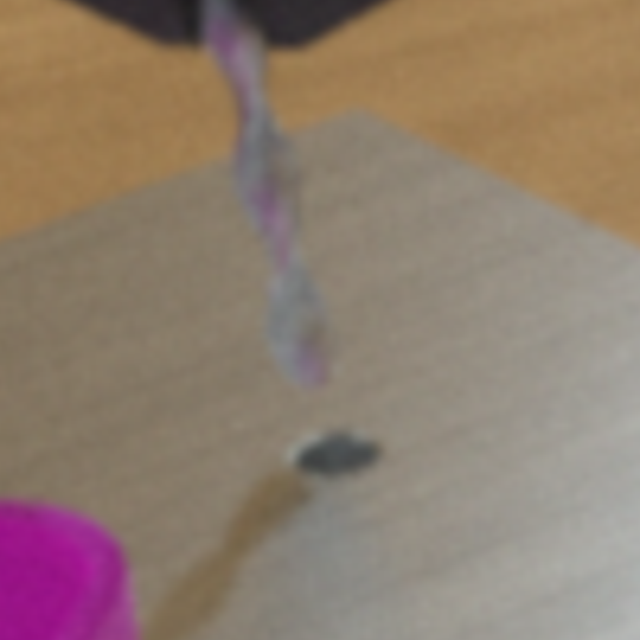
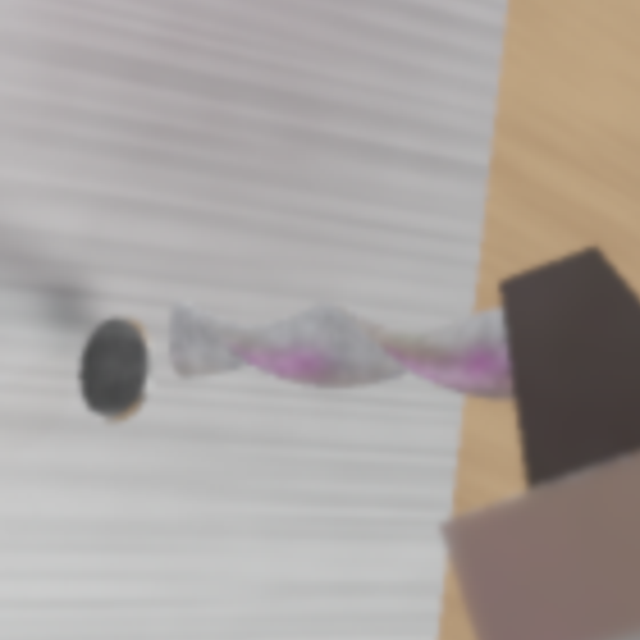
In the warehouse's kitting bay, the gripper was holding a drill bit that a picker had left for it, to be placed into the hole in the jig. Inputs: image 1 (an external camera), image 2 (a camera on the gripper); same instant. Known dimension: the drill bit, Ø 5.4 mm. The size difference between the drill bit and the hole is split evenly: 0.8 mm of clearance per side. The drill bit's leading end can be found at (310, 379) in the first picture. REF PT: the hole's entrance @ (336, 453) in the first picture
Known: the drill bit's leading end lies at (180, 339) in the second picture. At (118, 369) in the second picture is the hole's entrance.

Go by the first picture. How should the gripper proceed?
Tilt the drill bit's tail end 6° right and 5° toward the camera, pivoting on its leading end. Shift the drill bit 1 mm right and 3 mm toward the camera. Then slide it straight in.
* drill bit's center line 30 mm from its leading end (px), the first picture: (235, 35)
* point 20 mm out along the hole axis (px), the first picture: (313, 230)
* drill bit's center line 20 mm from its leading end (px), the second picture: (409, 349)
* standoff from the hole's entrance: 6 mm
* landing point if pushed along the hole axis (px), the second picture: (125, 326)
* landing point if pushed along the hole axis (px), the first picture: (316, 440)
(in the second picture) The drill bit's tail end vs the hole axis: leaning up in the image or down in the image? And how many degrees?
up, 7°
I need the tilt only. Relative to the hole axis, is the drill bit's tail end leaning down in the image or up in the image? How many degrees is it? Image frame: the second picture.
up, 7°
